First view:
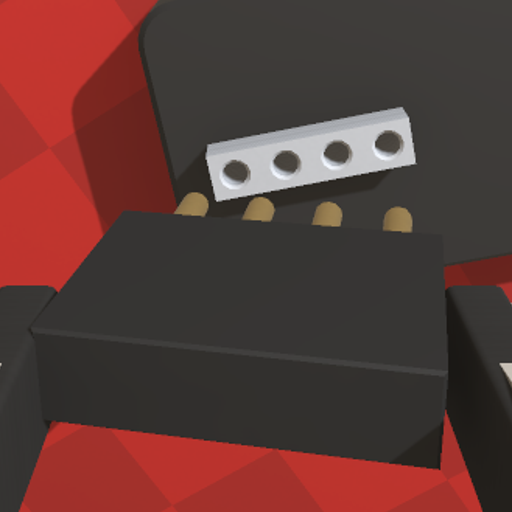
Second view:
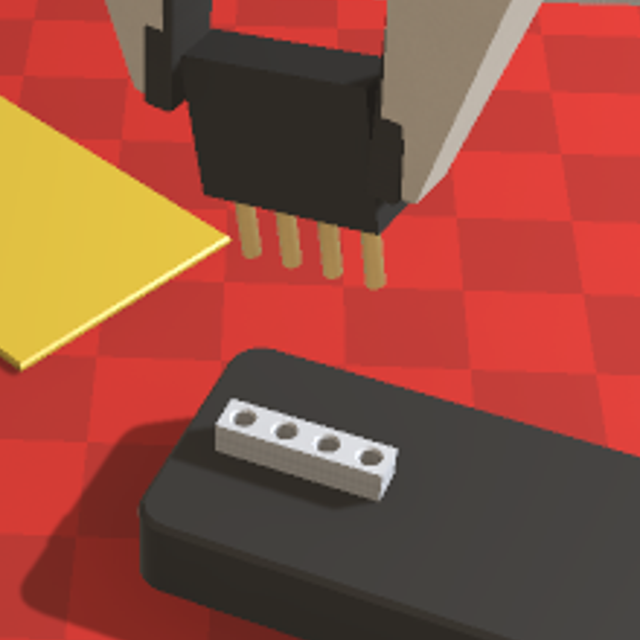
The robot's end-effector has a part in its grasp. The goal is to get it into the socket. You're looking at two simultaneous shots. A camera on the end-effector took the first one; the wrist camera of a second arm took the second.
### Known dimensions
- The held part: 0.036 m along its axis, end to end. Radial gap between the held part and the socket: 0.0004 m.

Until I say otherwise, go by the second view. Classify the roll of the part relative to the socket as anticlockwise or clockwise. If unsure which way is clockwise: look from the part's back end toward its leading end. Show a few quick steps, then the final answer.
Across its leading end, its midline runs from (245, 251) to (382, 285)
Matched to the socket, that would run from (237, 260) to (390, 275)
So it's rolled about 11° clockwise
=> clockwise
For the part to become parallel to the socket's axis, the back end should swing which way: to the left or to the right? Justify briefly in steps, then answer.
Leading end at (312, 267)
30 mm back along its center line: (290, 95)
If it were straight, that would be at (327, 101)
The difference has a component of 37.4 px to the left
At about 6.7 px/mm, that's 37.4 / 6.7 = 5.6 mm
Its back end leans asin(5.6 / 30) = 11° that way, so its leading end points to the right
=> right
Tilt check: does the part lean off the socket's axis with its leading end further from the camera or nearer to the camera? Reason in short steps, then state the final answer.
If it were straight, the part would be seen about 53° from end-on
It's seen about 57° from end-on
Its back end leans 57 - 53 = 4° further from the camera, so its leading end points nearer to the camera
=> nearer
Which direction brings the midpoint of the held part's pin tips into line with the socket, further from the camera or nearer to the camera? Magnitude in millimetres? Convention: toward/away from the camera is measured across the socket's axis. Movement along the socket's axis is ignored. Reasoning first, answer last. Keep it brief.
The second view: leading end at (312, 267), socket at (305, 436)
The first view: leading end at (294, 211), socket at (311, 160)
Let g be the gap along the axis, d the offset away from the second view's camera, and s the offset to the right in the second view
s ≈ -1.6 mm
In the second view it looks 27.1 mm out along the axis: 0.74 g + 0.68 d = 27.1
In the first view it looks 5.6 mm out along the axis: 0.32 g - 0.91 d - 0.27 s = 5.6
Solving: g = 31.6 mm, d = 5.4 mm
=> nearer, 5.4 mm
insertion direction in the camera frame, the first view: [0.00, -0.29, 0.96]
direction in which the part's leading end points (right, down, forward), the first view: [0.19, -0.33, 0.93]
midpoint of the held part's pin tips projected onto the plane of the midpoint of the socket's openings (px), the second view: (299, 414)
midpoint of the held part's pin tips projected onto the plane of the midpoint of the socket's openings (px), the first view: (284, 134)
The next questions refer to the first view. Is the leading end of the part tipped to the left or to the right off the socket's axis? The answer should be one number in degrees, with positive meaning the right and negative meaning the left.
11
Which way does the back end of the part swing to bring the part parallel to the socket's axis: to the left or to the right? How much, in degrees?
right, 11 degrees
